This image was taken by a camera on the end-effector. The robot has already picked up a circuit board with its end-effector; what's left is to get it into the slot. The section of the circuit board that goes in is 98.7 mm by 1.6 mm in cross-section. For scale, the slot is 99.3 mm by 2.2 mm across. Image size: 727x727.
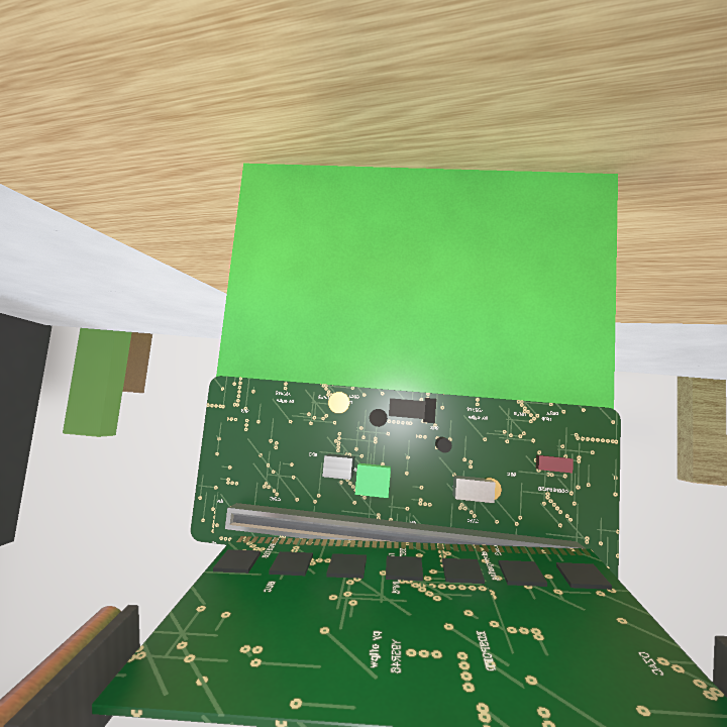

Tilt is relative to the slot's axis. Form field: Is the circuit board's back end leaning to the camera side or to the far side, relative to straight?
The back end leans 10° to the far side.
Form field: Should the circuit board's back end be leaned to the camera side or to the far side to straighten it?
The back end should be leaned 10° to the camera side.
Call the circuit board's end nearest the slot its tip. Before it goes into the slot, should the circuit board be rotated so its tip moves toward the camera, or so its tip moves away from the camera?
It should be rotated so its tip moves away from the camera.
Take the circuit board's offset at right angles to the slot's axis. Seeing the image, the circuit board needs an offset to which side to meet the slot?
The left
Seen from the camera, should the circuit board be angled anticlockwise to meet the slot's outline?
No
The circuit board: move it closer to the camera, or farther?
Closer
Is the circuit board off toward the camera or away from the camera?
away from the camera
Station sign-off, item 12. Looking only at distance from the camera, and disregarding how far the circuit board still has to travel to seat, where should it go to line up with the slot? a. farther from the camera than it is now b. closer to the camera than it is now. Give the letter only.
b
